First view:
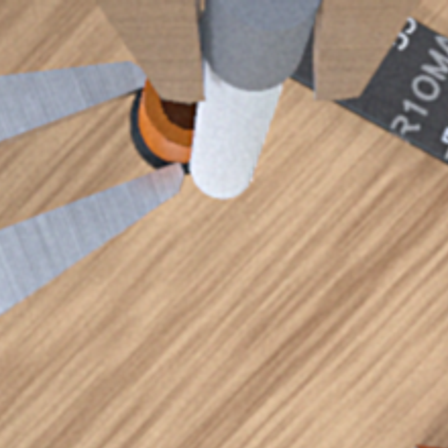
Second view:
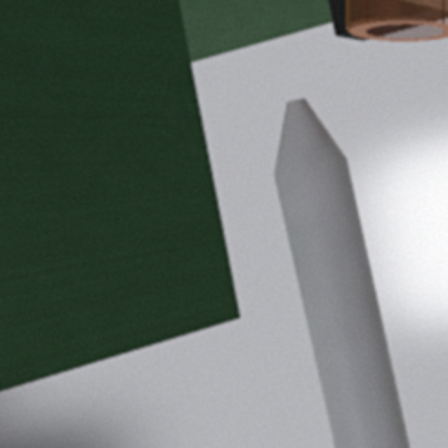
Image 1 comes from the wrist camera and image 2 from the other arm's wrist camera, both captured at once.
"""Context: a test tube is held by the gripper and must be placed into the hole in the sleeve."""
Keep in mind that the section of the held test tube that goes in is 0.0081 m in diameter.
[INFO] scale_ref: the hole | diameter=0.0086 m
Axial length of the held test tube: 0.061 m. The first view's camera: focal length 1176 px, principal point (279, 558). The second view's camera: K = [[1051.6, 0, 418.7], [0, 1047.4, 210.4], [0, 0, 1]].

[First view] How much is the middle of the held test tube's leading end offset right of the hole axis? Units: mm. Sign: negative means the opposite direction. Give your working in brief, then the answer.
Tip at (218, 182), hole at (190, 97)
Gap along the axis ≈ 7.6 mm
Pushed straight in, it lands at (213, 185)
Its miss has a component of 21.6 px right
Scale that way ≈ 7.24 px/mm
Offset = 21.6 / 7.24 = 3.0 mm
Answer: 3.0
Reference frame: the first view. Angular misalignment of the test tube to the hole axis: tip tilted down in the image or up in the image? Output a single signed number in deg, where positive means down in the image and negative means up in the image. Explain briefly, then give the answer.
Tip at (218, 182)
50 mm back along its center line: (254, 27)
If it were straight, that would be at (264, 149)
The difference has a component of 124.4 px up in the image
At about 11.65 px/mm, that's 124.4 / 11.65 = 10.7 mm
Its tail end leans asin(10.7 / 50) = 12° that way, so its tip points down in the image
Answer: 12
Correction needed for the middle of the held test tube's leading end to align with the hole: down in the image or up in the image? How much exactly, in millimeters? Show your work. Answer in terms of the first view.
Tip at (218, 182), hole at (190, 97)
Gap along the axis ≈ 7.6 mm
Pushed straight in, it lands at (213, 185)
Its miss has a component of 88.0 px down in the image
Scale that way ≈ 7.66 px/mm
Offset = 88.0 / 7.66 = 11.5 mm
Answer: up, 11.5 mm
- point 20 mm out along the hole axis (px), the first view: (201, 75)
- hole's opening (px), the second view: (405, 31)
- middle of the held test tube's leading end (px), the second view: (296, 100)
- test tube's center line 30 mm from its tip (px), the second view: (355, 369)
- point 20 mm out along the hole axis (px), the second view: (406, 214)
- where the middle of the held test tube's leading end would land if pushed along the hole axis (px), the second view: (295, 30)
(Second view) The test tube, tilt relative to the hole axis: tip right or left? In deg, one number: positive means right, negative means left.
-12
